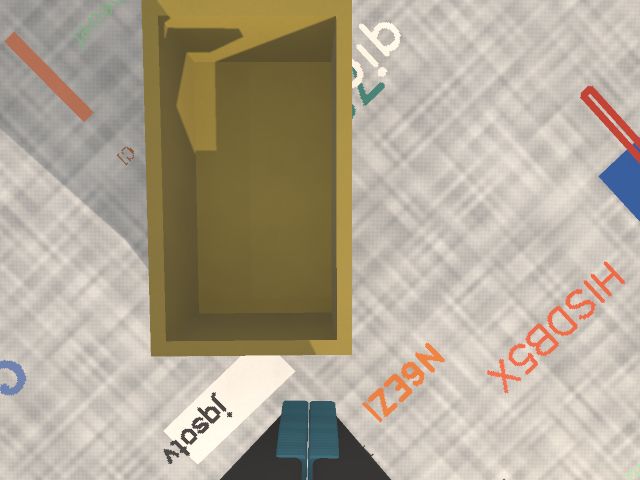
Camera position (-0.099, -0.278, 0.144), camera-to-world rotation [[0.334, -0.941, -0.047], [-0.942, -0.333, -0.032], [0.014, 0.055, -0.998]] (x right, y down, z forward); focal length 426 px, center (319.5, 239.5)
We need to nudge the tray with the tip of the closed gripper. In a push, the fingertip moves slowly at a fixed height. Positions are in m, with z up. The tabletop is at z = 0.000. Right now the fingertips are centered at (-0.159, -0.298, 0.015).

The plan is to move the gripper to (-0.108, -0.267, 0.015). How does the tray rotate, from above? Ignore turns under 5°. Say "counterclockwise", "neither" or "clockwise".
neither

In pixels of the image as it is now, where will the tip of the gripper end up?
(268, 231)

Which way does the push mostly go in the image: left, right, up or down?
up

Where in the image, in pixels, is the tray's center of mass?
(259, 187)

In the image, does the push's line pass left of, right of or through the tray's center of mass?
Through it

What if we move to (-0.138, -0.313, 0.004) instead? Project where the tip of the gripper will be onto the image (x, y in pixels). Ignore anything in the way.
(371, 362)

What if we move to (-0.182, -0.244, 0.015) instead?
(121, 432)
